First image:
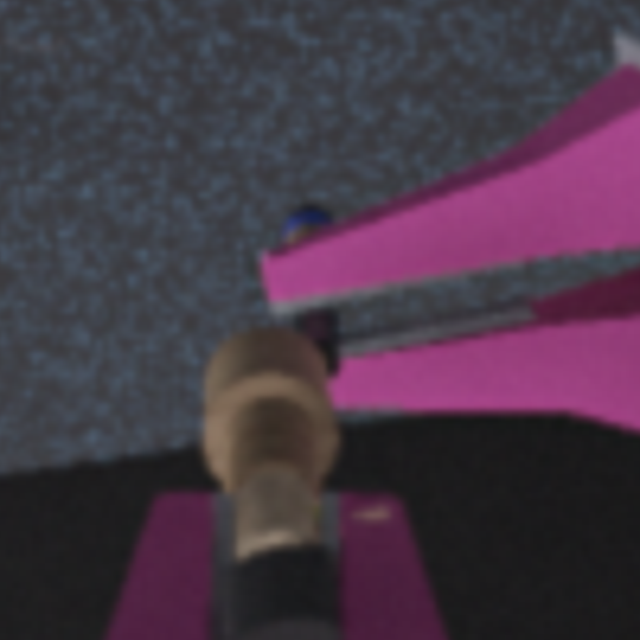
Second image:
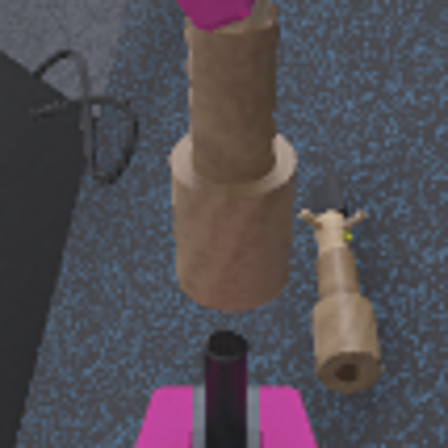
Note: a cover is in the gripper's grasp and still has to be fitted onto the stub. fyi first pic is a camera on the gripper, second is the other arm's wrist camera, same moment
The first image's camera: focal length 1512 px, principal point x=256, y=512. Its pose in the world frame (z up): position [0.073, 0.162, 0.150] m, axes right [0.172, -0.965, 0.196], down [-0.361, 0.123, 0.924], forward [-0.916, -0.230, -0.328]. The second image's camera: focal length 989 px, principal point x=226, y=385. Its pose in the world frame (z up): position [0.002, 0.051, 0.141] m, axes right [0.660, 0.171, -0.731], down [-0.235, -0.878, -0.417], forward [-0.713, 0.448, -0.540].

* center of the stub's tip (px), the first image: x=319, y=363
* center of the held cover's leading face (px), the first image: x=267, y=382
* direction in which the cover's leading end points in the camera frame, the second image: [0.01, 0.66, 0.75]
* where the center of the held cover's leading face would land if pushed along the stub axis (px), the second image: x=233, y=310

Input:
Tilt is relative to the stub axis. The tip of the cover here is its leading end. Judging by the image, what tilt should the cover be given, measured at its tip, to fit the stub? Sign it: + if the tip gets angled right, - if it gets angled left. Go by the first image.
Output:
1.7°
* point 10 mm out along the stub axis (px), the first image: x=321, y=393
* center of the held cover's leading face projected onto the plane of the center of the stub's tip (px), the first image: x=267, y=365
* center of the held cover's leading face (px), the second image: x=233, y=274
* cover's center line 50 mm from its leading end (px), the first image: x=280, y=580
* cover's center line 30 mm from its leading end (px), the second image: x=232, y=55
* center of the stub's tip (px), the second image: x=225, y=343

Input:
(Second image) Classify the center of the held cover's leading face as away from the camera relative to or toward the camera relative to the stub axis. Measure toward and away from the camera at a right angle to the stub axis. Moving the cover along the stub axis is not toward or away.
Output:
away

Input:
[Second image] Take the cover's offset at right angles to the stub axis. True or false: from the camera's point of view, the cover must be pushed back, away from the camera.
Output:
False
